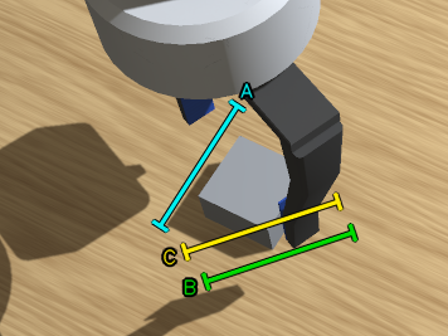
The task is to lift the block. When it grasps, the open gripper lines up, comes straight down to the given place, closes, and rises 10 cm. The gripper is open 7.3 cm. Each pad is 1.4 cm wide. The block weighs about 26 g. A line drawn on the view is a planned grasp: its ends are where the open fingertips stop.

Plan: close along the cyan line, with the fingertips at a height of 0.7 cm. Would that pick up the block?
No.
